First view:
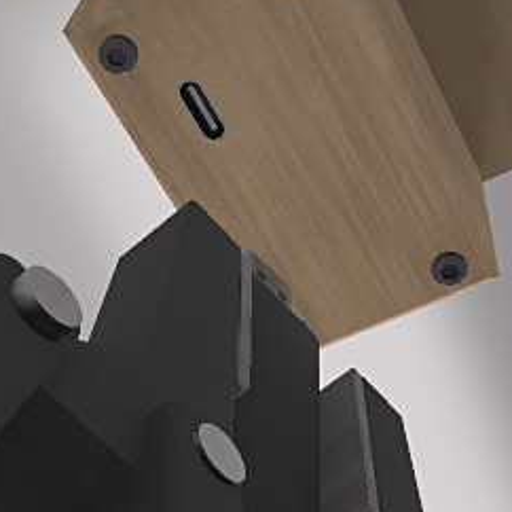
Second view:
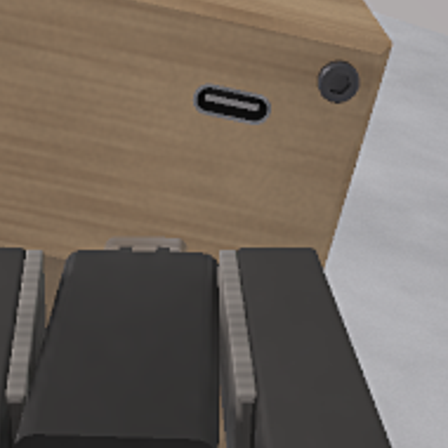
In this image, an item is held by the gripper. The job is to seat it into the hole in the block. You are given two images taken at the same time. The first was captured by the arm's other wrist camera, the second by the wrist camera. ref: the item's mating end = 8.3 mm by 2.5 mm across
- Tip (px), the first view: (264, 275)
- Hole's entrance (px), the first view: (202, 110)
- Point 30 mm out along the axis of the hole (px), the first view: (172, 219)
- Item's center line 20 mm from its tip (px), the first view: (256, 390)
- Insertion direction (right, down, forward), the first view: [0.07, -0.57, 0.82]
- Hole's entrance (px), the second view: (232, 104)
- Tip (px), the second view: (146, 247)
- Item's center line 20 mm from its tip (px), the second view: (133, 335)
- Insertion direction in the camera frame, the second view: [0.01, -0.43, 0.90]
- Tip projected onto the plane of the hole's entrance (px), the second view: (146, 143)
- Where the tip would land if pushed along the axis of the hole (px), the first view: (281, 145)
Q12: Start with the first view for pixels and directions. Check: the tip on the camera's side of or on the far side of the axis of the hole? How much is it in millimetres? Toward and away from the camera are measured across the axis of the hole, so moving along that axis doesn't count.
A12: 3 mm to the far side
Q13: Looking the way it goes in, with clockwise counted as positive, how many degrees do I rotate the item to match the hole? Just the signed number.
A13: +12
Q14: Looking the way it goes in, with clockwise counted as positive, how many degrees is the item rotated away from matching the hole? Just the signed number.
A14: -12
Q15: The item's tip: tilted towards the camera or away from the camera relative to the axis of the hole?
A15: Towards
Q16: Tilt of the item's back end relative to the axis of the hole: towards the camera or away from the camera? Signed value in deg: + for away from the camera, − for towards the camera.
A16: +2
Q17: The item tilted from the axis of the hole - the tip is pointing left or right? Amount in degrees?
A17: 2° left
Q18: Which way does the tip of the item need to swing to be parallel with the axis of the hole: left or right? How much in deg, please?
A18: 2° right
